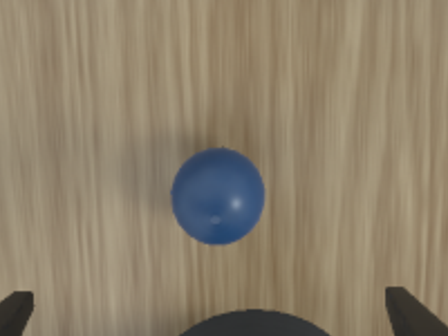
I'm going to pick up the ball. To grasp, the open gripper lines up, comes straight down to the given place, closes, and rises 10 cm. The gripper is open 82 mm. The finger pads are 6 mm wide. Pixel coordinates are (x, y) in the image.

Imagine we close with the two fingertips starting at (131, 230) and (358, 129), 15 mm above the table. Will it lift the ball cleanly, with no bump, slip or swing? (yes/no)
yes
